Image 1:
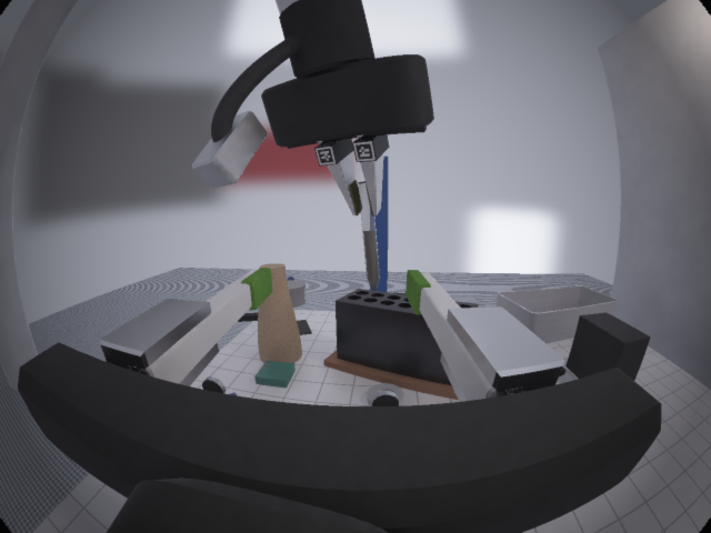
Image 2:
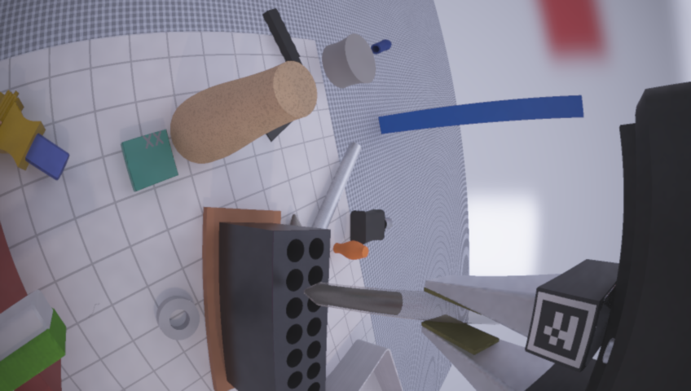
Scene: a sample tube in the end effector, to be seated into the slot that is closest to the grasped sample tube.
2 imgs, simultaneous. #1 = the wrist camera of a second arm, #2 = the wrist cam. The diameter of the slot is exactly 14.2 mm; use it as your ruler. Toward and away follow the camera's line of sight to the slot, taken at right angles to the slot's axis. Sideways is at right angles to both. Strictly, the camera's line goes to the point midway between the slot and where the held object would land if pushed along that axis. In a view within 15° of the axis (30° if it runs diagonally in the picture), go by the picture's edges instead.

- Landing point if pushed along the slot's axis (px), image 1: (374, 301)
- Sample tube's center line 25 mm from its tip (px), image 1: (372, 265)
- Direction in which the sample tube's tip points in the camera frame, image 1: [0.09, 0.99, 0.14]
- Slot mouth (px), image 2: (294, 280)
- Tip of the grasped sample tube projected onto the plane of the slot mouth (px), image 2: (293, 287)
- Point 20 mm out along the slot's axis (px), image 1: (370, 280)
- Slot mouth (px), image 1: (370, 300)
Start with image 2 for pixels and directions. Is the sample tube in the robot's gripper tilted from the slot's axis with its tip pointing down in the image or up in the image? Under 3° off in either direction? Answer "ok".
Down
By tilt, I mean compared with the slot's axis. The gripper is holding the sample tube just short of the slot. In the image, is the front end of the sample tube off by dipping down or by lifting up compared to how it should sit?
down
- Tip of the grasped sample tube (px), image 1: (374, 290)
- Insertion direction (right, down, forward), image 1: [0.00, 0.98, 0.20]
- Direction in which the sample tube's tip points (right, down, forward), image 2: [-0.80, 0.10, 0.59]
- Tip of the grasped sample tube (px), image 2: (305, 291)
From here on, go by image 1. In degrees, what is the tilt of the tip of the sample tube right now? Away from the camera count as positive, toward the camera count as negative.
-3°
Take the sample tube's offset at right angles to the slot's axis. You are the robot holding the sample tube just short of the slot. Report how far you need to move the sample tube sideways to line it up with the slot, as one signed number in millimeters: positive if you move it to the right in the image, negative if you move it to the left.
-3.4 mm
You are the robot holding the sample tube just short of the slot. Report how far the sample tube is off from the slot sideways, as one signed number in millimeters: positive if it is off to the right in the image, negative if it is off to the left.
+3.4 mm
